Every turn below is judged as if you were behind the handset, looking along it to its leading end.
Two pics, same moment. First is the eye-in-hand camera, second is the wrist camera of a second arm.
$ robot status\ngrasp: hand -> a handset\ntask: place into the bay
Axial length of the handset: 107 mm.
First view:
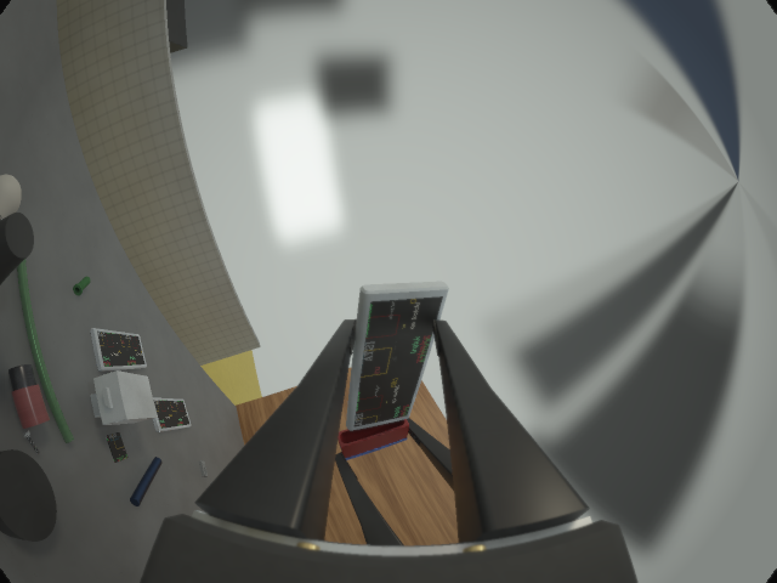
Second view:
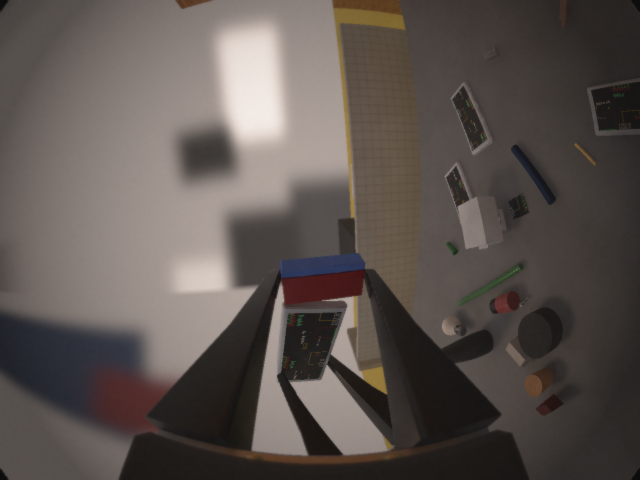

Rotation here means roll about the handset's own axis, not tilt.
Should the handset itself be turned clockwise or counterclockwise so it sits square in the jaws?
Clockwise

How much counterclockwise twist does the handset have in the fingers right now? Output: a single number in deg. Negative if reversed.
+23
